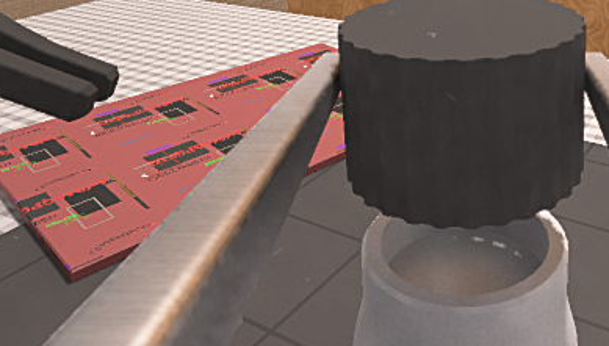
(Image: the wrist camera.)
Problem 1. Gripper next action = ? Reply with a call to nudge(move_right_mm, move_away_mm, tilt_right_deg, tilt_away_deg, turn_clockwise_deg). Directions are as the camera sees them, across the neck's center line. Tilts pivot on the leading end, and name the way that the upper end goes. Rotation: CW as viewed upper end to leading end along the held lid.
nudge(-0.2, 0.2, 1, -1, 0)
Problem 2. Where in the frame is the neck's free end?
[464, 236]
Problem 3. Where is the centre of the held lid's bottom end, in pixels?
[465, 161]
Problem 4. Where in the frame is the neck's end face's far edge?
[464, 184]
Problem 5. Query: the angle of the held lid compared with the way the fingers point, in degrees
90.7 deg
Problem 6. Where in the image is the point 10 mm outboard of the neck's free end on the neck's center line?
[464, 195]
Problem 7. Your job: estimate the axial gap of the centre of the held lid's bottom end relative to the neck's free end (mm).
18.1 mm
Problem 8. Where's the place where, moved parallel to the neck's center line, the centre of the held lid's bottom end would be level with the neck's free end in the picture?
[465, 237]
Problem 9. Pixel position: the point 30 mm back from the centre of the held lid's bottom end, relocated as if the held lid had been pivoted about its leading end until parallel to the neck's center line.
[464, 23]
